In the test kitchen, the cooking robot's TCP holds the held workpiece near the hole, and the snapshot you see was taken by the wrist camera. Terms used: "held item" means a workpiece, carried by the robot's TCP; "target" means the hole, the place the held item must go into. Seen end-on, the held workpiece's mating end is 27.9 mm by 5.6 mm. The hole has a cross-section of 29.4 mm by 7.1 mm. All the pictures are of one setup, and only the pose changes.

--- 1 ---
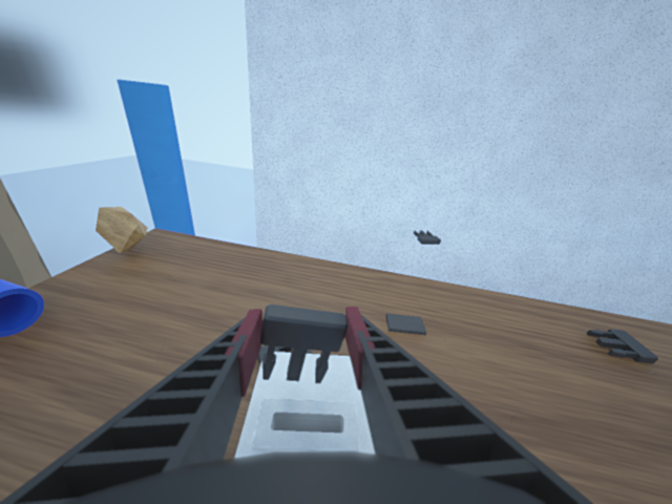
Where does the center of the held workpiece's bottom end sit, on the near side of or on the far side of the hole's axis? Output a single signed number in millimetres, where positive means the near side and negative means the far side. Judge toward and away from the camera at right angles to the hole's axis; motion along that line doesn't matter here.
-14

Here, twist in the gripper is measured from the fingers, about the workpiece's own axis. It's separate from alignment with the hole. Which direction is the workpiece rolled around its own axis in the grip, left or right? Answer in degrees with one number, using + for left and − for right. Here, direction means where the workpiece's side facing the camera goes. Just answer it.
0

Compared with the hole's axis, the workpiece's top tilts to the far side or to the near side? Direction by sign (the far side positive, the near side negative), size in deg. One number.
2

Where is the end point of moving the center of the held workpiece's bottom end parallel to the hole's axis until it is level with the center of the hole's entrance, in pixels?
(292, 388)

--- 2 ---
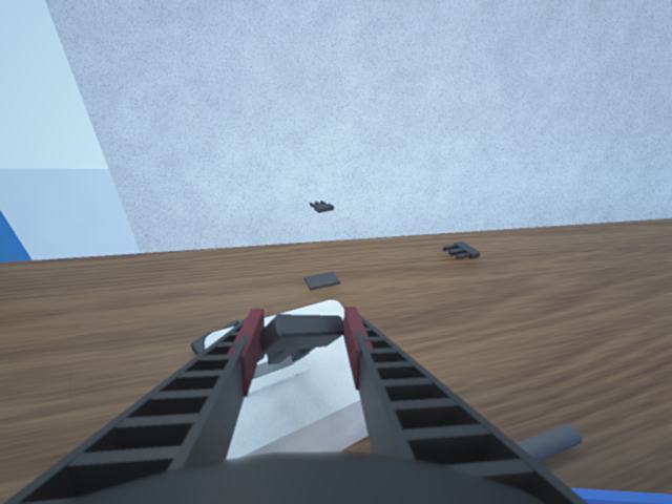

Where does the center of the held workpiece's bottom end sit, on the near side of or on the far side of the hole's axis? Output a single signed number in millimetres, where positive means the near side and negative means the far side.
5

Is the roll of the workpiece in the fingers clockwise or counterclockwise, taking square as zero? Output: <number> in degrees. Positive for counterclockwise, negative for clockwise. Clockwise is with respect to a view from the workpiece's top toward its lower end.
16

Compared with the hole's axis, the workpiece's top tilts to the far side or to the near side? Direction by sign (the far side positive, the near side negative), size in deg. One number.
-21

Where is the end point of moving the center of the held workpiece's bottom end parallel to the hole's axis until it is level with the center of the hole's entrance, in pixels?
(273, 375)

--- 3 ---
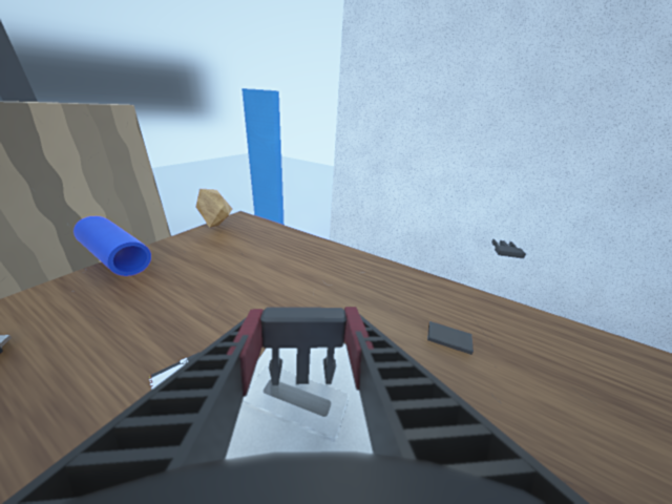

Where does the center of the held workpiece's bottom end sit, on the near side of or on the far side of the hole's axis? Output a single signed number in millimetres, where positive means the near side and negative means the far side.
-5

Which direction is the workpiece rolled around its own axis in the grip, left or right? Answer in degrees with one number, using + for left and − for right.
0

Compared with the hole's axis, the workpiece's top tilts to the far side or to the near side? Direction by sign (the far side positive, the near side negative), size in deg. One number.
8

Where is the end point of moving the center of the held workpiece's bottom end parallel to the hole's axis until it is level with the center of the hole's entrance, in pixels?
(302, 384)

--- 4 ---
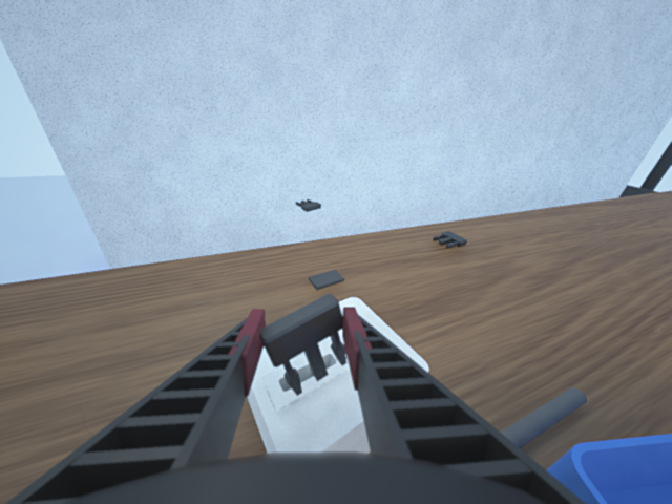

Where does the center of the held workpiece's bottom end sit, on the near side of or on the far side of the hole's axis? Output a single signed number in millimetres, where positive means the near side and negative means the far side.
8

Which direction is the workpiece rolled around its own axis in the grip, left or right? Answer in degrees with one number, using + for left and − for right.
-25

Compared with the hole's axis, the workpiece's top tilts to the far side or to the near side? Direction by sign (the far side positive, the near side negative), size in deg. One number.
4

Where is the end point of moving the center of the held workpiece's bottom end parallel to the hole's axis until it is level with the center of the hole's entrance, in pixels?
(319, 387)
